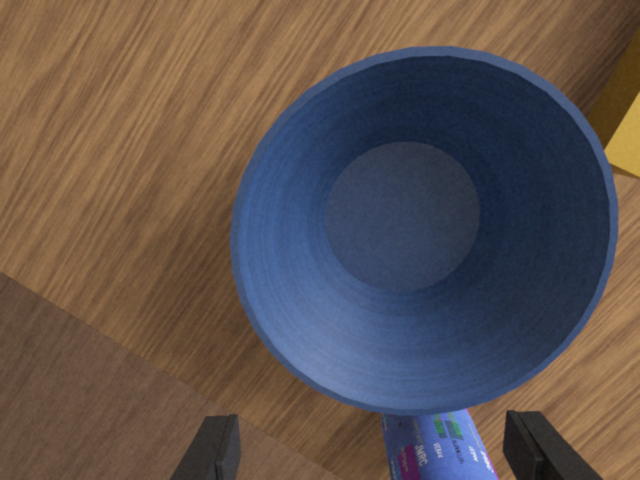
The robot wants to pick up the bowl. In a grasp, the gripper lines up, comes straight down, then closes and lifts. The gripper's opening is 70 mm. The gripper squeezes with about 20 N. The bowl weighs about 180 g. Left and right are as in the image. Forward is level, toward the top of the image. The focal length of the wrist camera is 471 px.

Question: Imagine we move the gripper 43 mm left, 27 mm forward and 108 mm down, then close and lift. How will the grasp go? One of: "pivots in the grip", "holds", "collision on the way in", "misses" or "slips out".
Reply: pivots in the grip

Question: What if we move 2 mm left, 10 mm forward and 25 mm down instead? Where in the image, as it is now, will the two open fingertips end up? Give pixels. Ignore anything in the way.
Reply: (247, 351) and (472, 347)

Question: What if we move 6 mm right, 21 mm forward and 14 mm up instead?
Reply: (249, 397) and (563, 392)

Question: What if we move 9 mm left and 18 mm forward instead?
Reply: (201, 374) and (475, 369)

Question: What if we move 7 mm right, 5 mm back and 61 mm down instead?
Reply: (284, 339) and (462, 336)
